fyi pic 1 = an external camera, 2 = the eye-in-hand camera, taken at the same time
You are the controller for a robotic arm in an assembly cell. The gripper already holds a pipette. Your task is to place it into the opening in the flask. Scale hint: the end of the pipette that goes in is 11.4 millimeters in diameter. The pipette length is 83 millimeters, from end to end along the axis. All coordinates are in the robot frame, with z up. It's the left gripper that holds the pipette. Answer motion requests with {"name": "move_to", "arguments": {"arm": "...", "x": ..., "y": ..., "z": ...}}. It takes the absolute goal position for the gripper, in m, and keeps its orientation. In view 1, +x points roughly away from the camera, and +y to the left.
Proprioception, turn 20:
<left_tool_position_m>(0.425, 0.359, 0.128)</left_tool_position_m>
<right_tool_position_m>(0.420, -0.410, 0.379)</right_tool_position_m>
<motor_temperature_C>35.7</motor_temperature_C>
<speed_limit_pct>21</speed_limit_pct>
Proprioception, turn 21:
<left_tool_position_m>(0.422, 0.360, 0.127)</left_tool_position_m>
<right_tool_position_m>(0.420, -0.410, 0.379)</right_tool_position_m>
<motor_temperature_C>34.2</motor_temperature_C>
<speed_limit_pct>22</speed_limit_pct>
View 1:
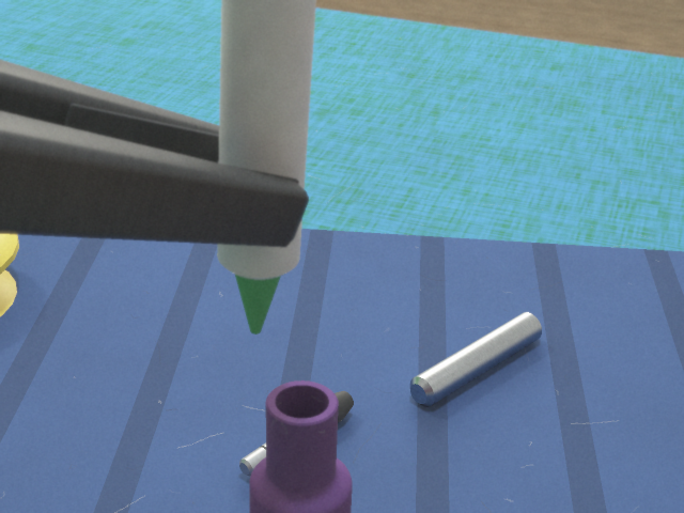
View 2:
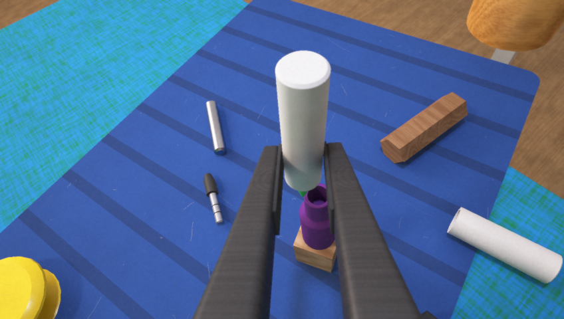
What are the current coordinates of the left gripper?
(0.422, 0.360, 0.127)
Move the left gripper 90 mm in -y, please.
{"name": "move_to", "arguments": {"arm": "left", "x": 0.422, "y": 0.270, "z": 0.127}}
